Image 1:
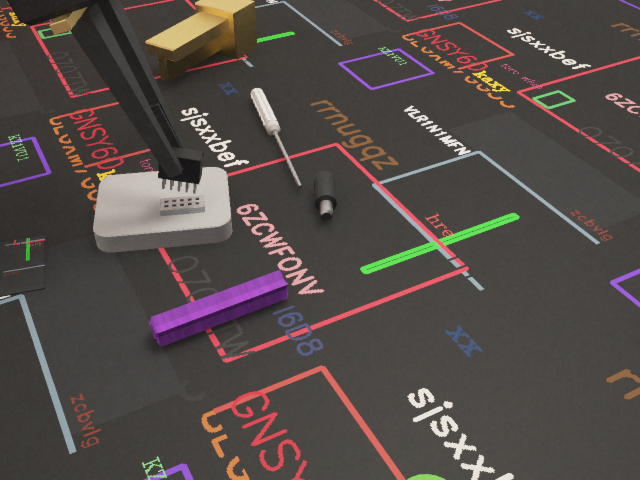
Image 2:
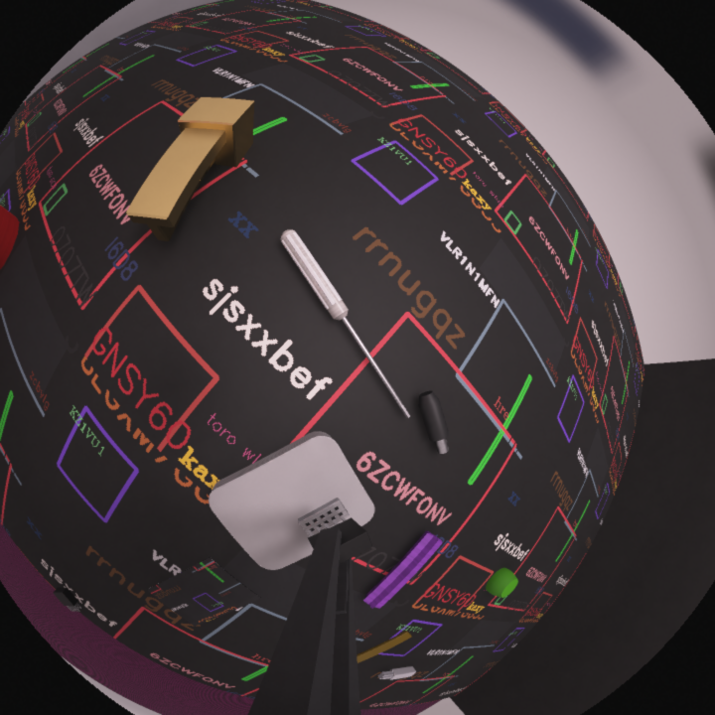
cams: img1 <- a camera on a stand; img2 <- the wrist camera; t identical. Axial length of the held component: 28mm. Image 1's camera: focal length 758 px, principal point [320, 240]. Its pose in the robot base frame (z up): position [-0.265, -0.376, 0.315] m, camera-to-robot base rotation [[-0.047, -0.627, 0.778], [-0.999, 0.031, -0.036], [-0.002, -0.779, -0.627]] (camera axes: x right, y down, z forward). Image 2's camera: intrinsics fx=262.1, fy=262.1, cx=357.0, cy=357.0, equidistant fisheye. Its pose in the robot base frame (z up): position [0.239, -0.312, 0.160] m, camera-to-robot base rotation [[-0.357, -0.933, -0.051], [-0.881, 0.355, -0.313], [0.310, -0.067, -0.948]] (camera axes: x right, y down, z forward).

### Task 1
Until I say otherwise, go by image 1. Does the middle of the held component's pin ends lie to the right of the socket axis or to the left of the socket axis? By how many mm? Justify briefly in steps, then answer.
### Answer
Leading end at [179, 188], socket at [181, 202]
Gap along the axis ≈ 10.6 mm
Pushed straight in, it lands at [181, 201]
Its miss has a component of 0.3 px left
Scale that way ≈ 1.52 px/mm
Offset = 0.3 / 1.52 = 0.2 mm
Answer: 0.2 mm left
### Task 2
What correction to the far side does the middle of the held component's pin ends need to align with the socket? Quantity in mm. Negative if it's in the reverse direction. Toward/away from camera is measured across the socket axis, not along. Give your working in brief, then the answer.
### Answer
Image 1: leading end at [179, 188], socket at [181, 202]
Image 2: leading end at [327, 527], socket at [324, 519]
Let g be the gap along the axis, d the offset away from image 1's camera, and s the offset to the right in image 1
s ≈ -0.2 mm
In image 1 it looks 9.2 mm out along the axis: 0.82 g + 0.58 d = 9.2
In image 2 it looks 5.0 mm out along the axis: 0.54 g - 0.81 d - 0.23 s = 5.0
Solving: g = 10.6 mm, d = 0.9 mm
Answer: -0.9
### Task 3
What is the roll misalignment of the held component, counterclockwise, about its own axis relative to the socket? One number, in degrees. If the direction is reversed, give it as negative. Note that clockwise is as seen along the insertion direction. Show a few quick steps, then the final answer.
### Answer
Across its leading end, its midline runs from [163, 185] to [196, 191]
Matched to the socket, that would run from [162, 187] to [196, 189]
So it's rolled about 11° clockwise
Answer: -11
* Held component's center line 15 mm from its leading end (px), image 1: [180, 169]
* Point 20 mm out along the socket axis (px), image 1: [178, 177]
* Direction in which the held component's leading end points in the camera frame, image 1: [-0.15, 0.78, 0.61]
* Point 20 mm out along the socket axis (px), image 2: [331, 537]
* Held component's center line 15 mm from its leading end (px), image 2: [336, 539]
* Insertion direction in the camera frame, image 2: [-0.31, 0.07, 0.95]
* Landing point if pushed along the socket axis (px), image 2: [323, 518]
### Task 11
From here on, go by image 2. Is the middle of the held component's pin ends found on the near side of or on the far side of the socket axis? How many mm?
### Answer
0.8 mm to the near side
